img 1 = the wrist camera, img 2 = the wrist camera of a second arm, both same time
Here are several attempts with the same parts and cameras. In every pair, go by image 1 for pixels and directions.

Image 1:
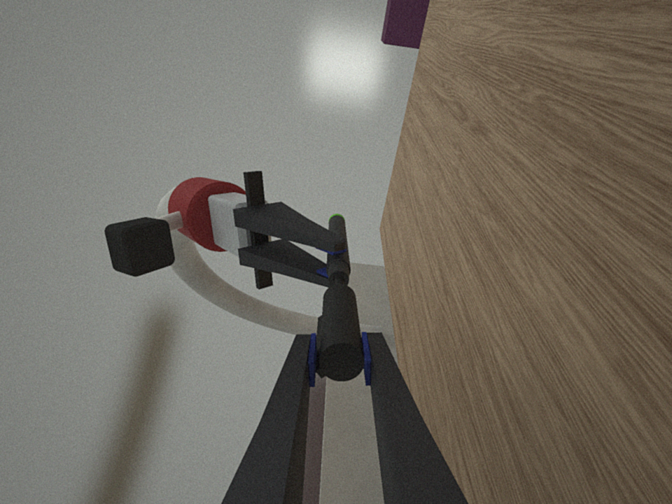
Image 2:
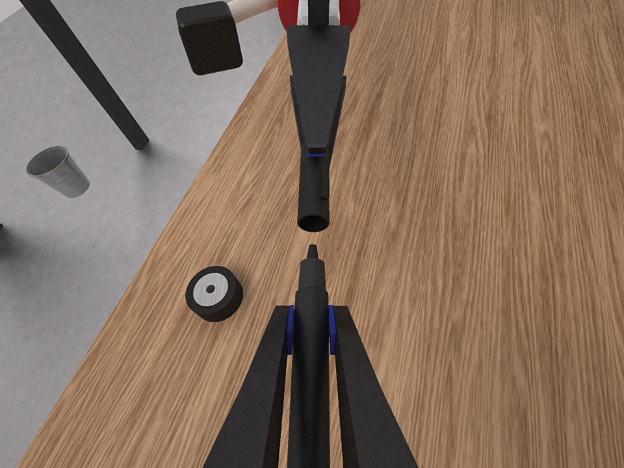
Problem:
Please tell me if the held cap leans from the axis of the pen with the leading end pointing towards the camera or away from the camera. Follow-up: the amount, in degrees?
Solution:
0°
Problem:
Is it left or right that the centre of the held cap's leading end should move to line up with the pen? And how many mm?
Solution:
0.0 mm
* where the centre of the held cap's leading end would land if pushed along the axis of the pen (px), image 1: (339, 287)

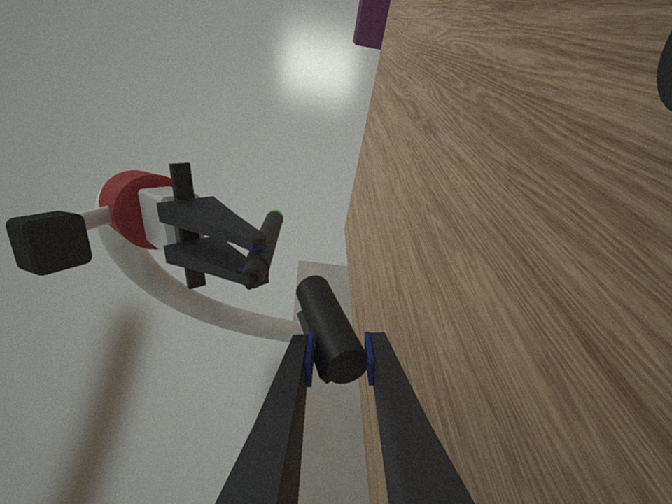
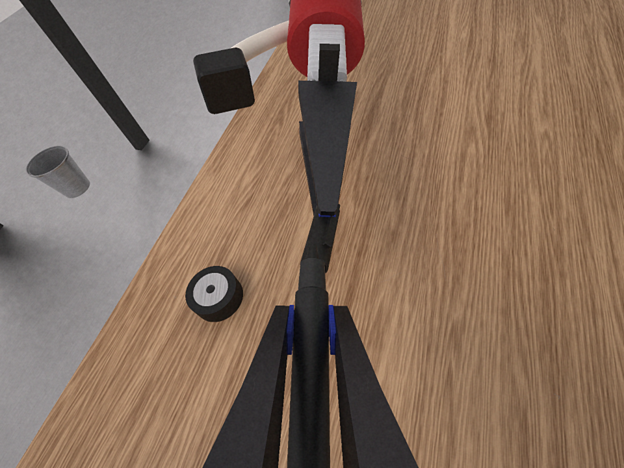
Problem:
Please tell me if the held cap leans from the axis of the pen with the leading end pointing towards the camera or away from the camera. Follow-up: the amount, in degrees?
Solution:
7° towards
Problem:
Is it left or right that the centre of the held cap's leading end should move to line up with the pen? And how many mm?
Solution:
25.6 mm left
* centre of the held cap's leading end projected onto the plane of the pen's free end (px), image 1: (312, 285)
